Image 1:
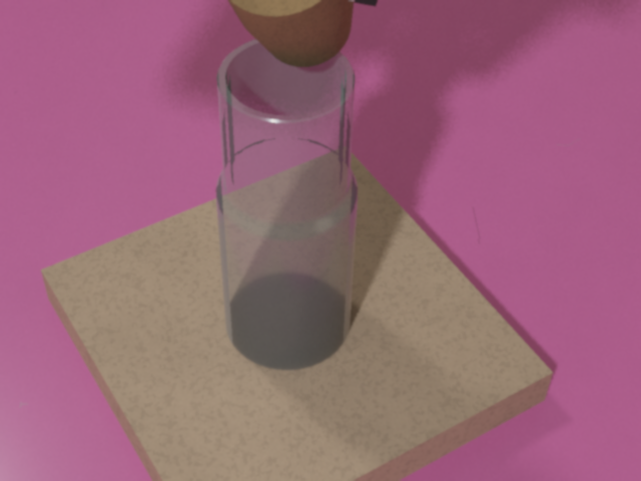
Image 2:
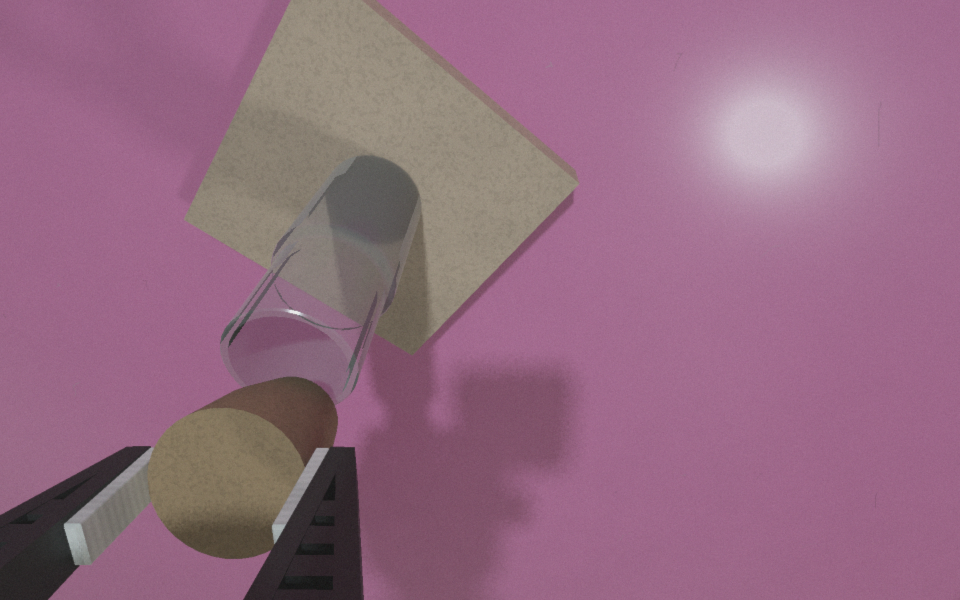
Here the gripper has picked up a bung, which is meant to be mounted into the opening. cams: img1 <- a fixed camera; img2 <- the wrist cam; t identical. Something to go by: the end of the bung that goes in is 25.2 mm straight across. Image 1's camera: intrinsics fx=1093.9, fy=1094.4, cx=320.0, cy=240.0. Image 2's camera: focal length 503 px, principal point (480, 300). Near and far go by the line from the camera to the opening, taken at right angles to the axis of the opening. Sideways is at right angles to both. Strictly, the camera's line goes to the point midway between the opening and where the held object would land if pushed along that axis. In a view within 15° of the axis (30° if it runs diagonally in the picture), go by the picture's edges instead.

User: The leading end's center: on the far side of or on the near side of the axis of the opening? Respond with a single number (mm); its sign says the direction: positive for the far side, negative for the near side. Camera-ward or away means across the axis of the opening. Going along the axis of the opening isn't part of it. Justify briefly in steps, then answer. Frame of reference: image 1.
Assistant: Image 1: leading end at (306, 26), opening at (286, 75)
Image 2: leading end at (293, 419), opening at (289, 364)
Let g be the gap along the axis, d the offset away from image 1's camera, and s the offset to the right in image 1
s ≈ 4.4 mm
In image 1 it looks 10.7 mm out along the axis: 0.78 g + 0.63 d - 0.01 s = 10.7
In image 2 it looks 6.2 mm across the axis (right is positive): 0.79 d - 0.62 s = 6.2
Solving: g = 4.6 mm, d = 11.3 mm
Answer: 11.3

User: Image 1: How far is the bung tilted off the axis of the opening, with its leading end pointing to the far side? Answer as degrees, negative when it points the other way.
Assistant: 25

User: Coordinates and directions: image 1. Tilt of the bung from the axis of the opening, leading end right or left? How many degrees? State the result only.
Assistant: 11 degrees right

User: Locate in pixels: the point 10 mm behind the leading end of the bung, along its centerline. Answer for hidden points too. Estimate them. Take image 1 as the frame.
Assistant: (298, 3)

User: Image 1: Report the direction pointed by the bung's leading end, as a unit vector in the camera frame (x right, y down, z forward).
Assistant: [0.16, 0.30, 0.94]

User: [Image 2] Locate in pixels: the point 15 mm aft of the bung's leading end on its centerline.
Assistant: (264, 449)

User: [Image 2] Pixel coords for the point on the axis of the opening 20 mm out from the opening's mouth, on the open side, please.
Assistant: (250, 439)

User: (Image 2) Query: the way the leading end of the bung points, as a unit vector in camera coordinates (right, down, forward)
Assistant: [0.01, -0.14, 0.99]

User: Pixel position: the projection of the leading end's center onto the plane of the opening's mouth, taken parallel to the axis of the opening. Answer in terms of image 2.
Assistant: (300, 404)

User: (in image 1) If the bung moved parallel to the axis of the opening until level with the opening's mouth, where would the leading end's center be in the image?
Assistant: (306, 43)
